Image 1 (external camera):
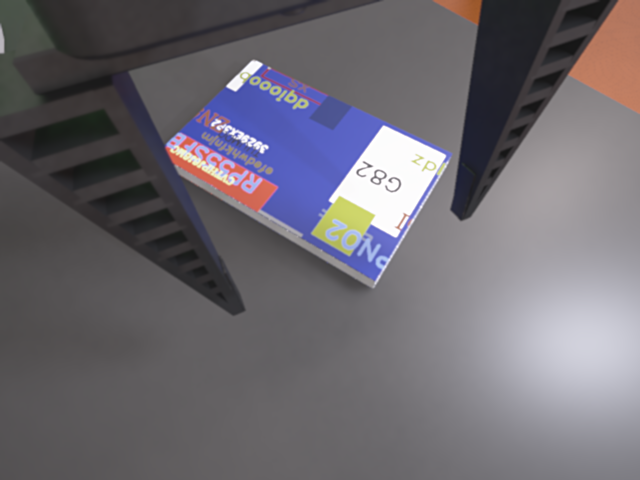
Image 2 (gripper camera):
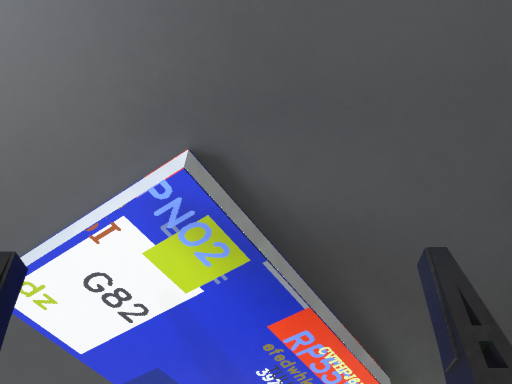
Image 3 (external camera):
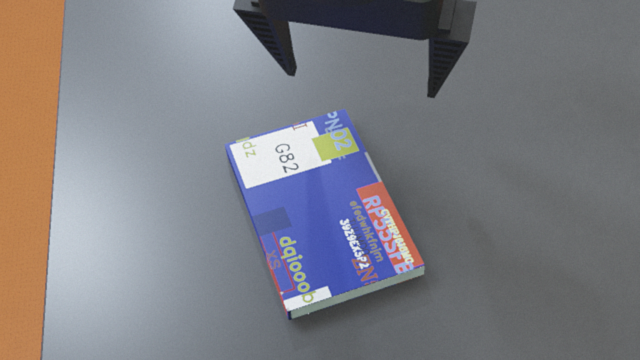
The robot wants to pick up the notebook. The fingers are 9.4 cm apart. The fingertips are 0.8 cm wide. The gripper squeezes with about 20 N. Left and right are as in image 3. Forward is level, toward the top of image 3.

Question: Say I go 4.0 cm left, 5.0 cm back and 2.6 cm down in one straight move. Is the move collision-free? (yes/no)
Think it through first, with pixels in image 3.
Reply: Path of the gripper's tip: (361, 82) to (305, 163)
Height above the table: 4.7 cm to 2.1 cm
Nothing is in the way.
Answer: yes
